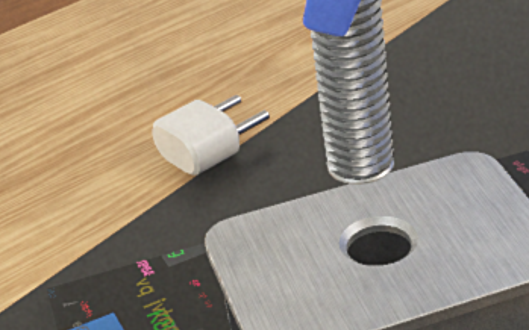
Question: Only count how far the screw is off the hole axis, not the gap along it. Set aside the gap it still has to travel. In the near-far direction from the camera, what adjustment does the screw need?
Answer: Move it farther from the camera.
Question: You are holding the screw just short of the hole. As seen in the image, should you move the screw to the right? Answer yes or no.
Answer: Yes
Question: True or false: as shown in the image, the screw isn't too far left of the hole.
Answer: False
